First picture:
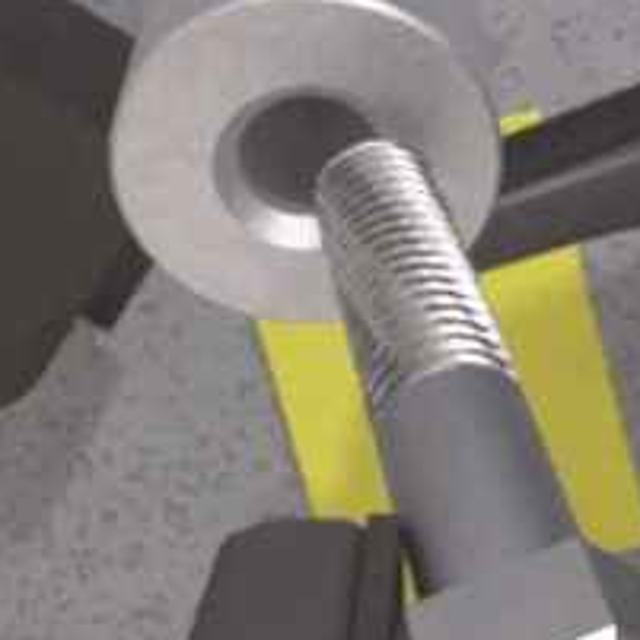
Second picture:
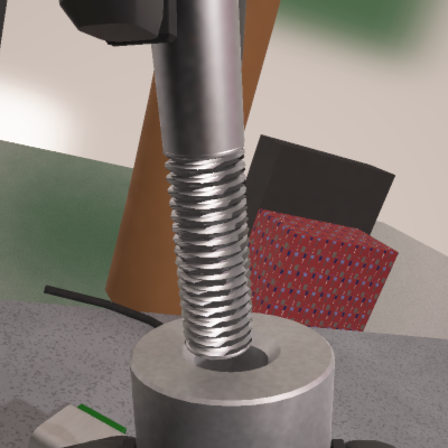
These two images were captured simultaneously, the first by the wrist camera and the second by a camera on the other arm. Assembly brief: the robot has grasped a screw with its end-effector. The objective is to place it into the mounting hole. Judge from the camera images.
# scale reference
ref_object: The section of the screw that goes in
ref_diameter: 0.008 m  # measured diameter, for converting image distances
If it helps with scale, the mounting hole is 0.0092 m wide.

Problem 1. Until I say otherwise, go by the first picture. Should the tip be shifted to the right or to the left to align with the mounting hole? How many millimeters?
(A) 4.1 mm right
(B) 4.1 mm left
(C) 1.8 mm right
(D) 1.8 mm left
B
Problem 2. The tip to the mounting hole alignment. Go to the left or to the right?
Left
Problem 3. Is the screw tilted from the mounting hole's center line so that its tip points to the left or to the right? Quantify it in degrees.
Left, 9°
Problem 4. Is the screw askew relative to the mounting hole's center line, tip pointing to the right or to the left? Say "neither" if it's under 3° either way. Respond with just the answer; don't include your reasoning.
Left
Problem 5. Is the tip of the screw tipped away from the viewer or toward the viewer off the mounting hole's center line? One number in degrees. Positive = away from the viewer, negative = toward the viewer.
1
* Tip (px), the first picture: (374, 192)
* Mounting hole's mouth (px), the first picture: (308, 169)
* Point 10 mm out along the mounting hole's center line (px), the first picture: (303, 259)
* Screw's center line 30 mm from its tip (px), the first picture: (489, 536)
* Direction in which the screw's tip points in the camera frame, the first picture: [-0.24, -0.44, 0.87]
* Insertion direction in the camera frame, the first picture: [-0.08, -0.46, 0.89]
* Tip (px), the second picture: (219, 341)
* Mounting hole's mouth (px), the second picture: (230, 348)
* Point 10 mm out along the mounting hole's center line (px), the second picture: (229, 270)
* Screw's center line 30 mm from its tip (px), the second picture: (196, 59)
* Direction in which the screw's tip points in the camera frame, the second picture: [0.08, 0.88, 0.47]
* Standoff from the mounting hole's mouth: 2.8 mm
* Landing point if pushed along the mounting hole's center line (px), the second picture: (219, 363)
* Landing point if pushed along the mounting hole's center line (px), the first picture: (374, 168)
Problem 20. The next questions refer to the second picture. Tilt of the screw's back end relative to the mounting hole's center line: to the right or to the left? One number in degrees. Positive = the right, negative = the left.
-2
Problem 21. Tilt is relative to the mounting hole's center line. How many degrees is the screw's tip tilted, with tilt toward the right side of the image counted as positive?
2°
